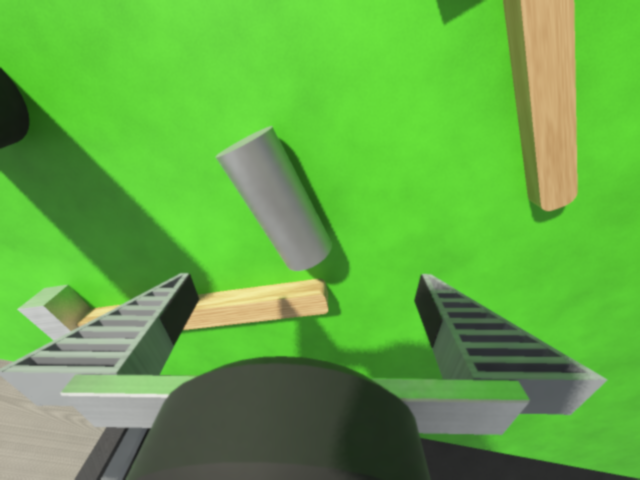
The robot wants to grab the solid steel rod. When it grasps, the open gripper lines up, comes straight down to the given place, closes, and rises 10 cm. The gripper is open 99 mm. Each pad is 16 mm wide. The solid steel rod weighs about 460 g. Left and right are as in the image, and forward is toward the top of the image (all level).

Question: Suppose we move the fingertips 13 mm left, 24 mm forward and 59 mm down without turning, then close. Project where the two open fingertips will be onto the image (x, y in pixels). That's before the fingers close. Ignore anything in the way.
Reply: (205, 186) and (374, 185)

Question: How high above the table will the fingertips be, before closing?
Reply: 5 mm

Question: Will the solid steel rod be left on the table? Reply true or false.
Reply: false

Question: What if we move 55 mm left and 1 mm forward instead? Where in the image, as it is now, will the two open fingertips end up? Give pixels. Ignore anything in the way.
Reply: (73, 284) and (291, 285)

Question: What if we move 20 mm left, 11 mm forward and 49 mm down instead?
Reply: (192, 214) and (362, 214)
